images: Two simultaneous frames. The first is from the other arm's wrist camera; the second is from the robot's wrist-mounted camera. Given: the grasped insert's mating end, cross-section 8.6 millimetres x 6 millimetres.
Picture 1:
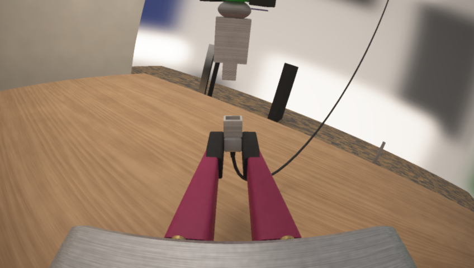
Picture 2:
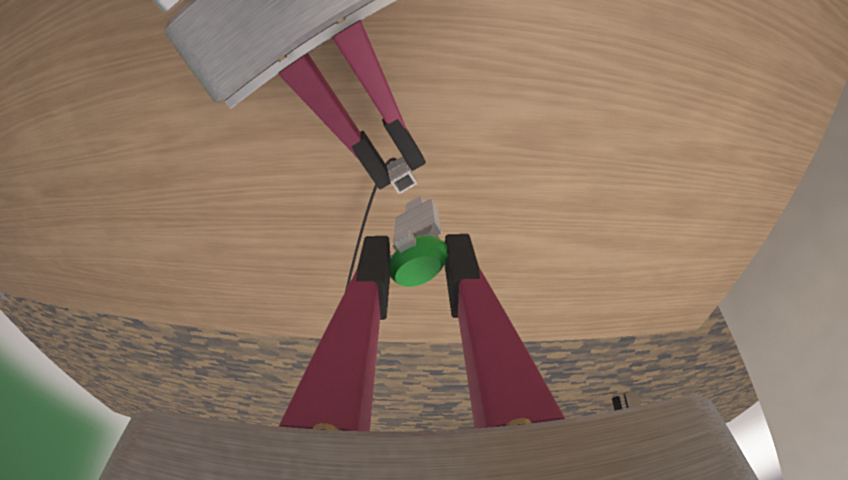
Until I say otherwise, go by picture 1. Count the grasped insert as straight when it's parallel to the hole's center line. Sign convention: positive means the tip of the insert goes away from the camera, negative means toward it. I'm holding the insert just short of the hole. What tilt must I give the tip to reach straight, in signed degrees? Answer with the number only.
-12
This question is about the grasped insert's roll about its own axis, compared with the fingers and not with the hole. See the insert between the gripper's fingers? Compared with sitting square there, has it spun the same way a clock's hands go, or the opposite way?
It has spun the opposite way to a clock's hands, by 28°.
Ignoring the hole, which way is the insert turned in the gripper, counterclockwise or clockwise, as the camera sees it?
It's turned counterclockwise in the gripper.
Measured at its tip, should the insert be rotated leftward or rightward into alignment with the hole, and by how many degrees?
Rightward, 4°
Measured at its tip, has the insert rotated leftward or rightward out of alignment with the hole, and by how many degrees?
Leftward, 4°
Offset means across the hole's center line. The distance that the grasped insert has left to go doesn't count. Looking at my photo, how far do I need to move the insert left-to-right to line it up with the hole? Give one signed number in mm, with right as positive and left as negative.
+2.7 mm
